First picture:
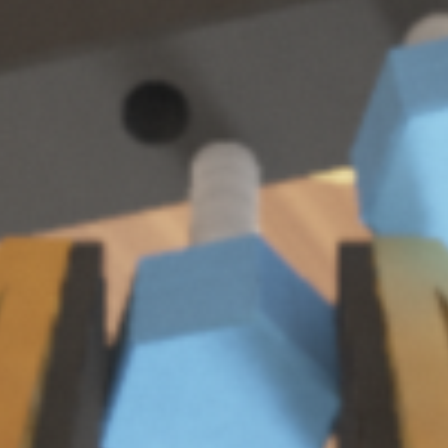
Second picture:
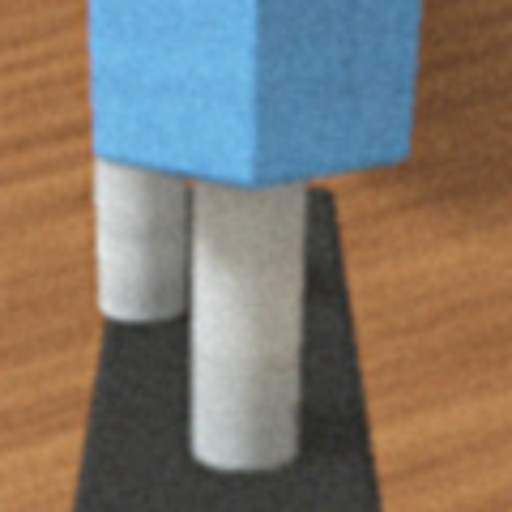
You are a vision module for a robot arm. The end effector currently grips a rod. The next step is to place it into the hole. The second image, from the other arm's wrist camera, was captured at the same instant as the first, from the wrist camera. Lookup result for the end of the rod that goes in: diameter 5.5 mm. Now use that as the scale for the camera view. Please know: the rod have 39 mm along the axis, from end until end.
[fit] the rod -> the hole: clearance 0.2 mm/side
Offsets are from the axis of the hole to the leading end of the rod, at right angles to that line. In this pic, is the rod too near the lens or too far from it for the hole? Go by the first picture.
Too far

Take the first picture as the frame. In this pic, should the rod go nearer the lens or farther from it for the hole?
Nearer

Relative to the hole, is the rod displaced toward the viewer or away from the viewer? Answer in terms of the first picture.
Away from the viewer

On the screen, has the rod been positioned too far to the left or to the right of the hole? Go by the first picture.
It has been positioned too far to the right.

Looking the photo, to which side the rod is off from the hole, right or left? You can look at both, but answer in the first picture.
Right
